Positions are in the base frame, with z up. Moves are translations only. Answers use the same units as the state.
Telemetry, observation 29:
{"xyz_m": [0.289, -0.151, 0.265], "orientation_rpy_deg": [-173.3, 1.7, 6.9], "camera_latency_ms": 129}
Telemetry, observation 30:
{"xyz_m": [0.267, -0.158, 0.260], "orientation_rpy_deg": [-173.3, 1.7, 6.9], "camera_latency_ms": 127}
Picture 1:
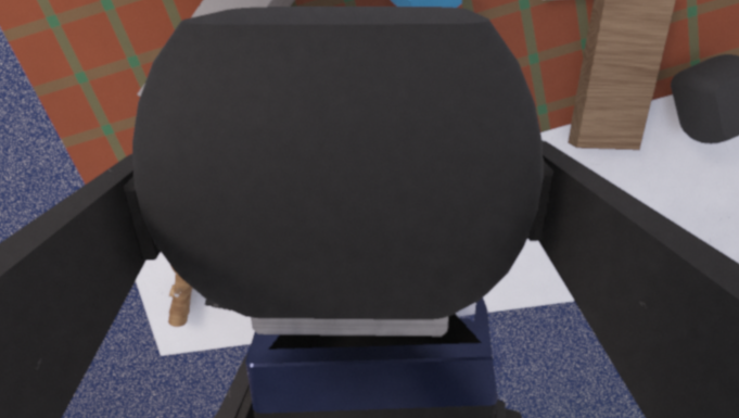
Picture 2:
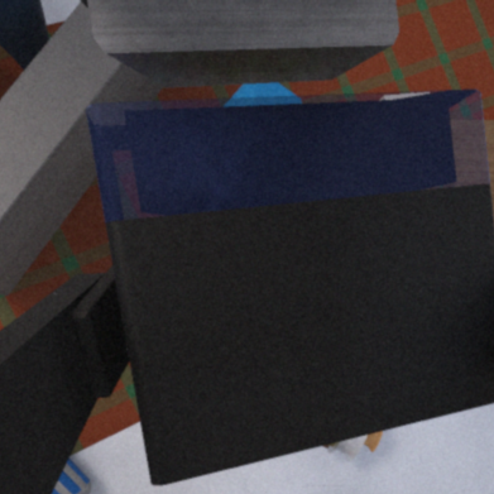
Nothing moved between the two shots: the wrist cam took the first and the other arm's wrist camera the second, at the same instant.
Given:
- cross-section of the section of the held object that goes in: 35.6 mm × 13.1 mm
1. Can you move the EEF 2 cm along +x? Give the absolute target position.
[0.287, -0.158, 0.260]
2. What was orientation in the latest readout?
[-173.3, 1.7, 6.9]
